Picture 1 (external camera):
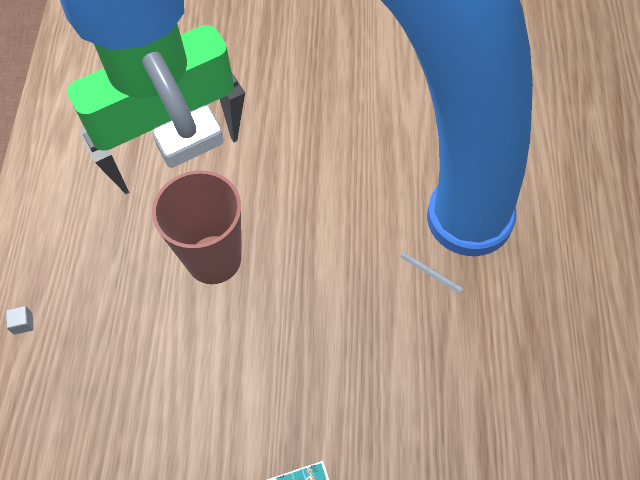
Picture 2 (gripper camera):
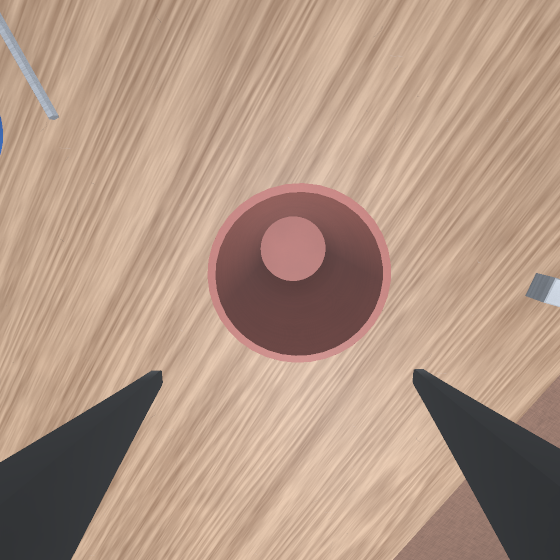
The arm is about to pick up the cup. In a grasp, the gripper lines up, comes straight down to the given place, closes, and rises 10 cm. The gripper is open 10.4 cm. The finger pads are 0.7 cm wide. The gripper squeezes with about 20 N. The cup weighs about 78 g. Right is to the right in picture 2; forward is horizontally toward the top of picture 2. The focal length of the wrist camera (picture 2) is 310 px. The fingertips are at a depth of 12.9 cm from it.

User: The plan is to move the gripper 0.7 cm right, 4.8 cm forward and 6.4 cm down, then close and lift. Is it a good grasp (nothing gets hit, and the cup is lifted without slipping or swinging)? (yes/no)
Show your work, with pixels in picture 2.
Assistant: Open fingertips: (209, 244) and (389, 242)
Their height above the table: 6.0 cm
Way in: clear.
The fingers overlap it by 4.7 cm from their tips.
Width at the pads: 7.9 cm
Once gripped, the pads press on it head-on.
Weight: about 78 g
Center of mass: (294, 259), 1.1 cm horizontally from the middle of where it's gripped
The pads can hold that.
Answer: yes

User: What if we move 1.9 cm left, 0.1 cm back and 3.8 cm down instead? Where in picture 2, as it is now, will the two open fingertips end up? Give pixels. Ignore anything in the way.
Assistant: (153, 341) and (347, 340)

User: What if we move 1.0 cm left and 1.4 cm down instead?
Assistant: (153, 360) and (379, 359)

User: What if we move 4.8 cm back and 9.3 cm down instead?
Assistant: (215, 370) and (356, 369)

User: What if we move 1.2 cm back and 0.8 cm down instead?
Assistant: (171, 391) and (403, 391)
